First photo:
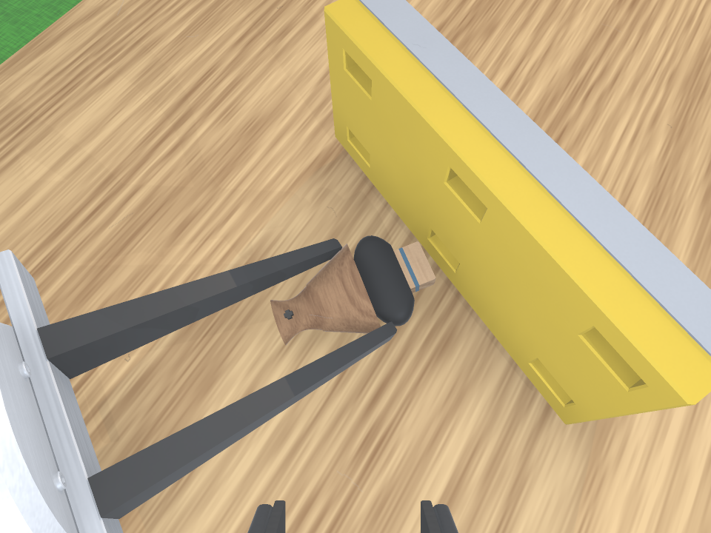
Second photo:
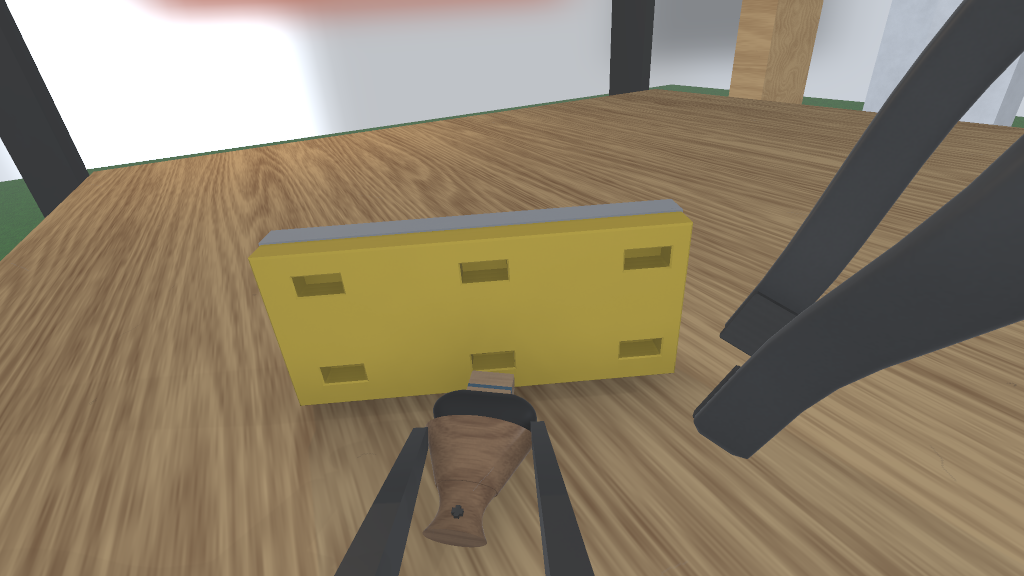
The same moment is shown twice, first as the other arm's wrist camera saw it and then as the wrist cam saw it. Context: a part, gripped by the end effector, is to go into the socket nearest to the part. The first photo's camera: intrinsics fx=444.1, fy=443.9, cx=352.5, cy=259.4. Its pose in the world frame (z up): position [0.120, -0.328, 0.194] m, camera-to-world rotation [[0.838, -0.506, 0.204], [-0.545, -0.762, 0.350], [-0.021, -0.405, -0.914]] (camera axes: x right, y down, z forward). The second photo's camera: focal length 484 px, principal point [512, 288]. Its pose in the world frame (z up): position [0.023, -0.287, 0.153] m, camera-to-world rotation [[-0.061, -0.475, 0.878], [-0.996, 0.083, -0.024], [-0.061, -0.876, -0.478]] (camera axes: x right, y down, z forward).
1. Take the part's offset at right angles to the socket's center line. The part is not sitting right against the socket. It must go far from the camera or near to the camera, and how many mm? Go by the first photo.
Near to the camera, by 3.1 mm.
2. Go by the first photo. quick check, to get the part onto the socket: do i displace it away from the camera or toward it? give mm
toward the camera, 3.1 mm
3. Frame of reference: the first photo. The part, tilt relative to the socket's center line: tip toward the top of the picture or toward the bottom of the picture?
down
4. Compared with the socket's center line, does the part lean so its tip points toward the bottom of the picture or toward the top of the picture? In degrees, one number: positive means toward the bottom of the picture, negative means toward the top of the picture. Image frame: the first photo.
+10.3
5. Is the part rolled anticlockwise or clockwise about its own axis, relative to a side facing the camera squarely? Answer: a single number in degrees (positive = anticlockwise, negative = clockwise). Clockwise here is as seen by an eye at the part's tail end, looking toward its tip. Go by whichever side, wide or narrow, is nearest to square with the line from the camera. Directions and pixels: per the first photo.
+16.3
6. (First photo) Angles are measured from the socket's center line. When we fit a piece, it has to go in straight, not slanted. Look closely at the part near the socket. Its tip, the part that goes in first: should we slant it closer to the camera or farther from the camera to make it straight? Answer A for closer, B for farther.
B
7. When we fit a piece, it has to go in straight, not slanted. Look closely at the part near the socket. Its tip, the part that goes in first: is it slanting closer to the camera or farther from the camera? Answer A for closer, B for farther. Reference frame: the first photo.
A
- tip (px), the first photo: [426, 262]
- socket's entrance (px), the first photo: [442, 250]
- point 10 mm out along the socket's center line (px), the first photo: [423, 262]
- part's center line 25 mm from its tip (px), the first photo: [371, 284]
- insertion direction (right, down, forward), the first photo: [0.84, -0.51, 0.20]
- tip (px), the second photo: [493, 378]
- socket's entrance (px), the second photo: [493, 361]
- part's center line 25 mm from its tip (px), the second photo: [481, 427]
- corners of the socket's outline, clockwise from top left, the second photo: [471, 355], [513, 351], [514, 367], [473, 371]
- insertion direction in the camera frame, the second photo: [-0.06, -0.48, 0.88]
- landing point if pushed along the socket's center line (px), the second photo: [493, 367]
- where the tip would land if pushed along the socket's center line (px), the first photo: [441, 253]
